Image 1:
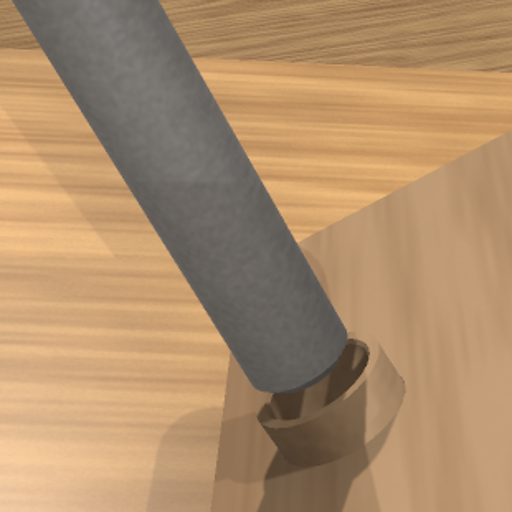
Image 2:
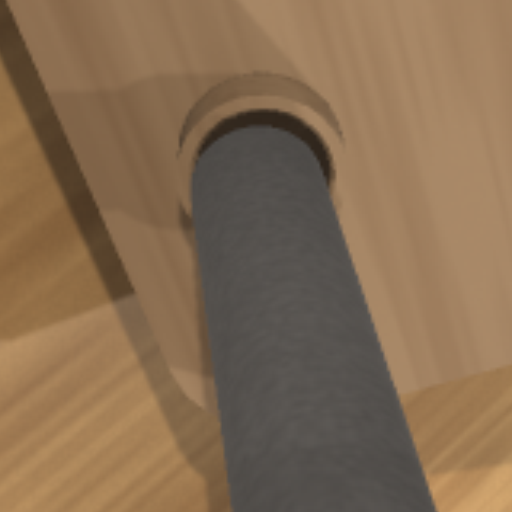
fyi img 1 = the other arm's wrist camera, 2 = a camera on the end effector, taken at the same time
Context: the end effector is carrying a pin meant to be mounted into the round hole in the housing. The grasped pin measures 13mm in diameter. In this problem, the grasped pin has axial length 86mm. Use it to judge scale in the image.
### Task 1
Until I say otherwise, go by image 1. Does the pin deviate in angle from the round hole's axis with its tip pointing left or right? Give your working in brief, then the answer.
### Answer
Tip at [304, 366]
30 mm back along its center line: [183, 164]
If it were straight, that would be at [167, 166]
The difference has a component of 14.6 px right
At about 9.05 px/mm, that's 14.6 / 9.05 = 1.6 mm
Its rear end leans asin(1.6 / 30) = 3° that way, so its tip points left
=> Left
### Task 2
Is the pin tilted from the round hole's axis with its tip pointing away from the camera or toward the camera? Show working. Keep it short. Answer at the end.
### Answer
If it were straight, the pin would be seen about 64° from end-on
It's seen about 60° from end-on
Its rear end leans 64 - 60 = 4° toward the camera, so its tip points away from the camera
=> Away
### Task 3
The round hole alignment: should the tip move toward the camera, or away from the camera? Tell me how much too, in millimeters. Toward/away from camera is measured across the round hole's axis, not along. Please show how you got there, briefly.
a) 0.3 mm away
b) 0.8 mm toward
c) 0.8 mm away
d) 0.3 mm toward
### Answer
Image 1: tip at [304, 366], round hole at [316, 379]
Image 2: tip at [255, 181], round hole at [262, 178]
Let g be the gap along the axis, d the offset away from image 1's camera, and s the offset to the right in image 1
s ≈ -0.3 mm
In image 1 it looks 2.0 mm out along the axis: 0.9 g + 0.45 d = 2.0
In image 2 it looks 0.3 mm out along the axis: 0.41 g - 0.76 d - 0.5 s = 0.3
Solving: g = 1.8 mm, d = 0.8 mm
=> b
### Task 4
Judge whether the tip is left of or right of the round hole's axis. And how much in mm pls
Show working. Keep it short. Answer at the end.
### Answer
Tip at [304, 366], round hole at [316, 379]
Gap along the axis ≈ 1.8 mm
Pushed straight in, it lands at [312, 377]
Its miss has a component of 2.8 px left
Scale that way ≈ 8.36 px/mm
Offset = 2.8 / 8.36 = 0.3 mm
=> 0.3 mm left
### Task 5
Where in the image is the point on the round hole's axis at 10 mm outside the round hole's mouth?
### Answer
[273, 315]
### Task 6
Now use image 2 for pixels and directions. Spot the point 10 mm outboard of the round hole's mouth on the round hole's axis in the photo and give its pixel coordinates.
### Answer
[264, 222]
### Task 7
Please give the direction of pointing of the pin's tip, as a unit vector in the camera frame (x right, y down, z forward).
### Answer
[-0.13, -0.58, 0.80]
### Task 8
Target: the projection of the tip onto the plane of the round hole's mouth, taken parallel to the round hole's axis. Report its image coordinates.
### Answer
[255, 173]
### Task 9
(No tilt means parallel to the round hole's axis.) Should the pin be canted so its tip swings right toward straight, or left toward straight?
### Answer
Right
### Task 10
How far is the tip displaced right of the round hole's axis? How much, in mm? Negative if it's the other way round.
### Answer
-0.8
